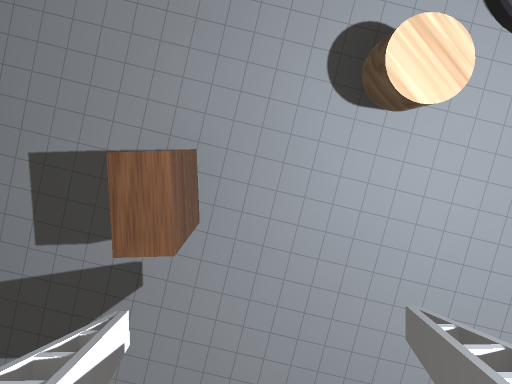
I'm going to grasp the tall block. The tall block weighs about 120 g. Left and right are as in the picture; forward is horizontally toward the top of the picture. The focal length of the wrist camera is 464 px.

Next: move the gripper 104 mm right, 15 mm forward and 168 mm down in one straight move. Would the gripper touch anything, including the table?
No.

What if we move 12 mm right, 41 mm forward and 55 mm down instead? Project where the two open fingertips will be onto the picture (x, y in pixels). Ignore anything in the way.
(188, 189) and (396, 185)

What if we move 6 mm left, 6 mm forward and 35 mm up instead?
(67, 356) and (427, 350)

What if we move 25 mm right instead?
(203, 327) and (479, 322)
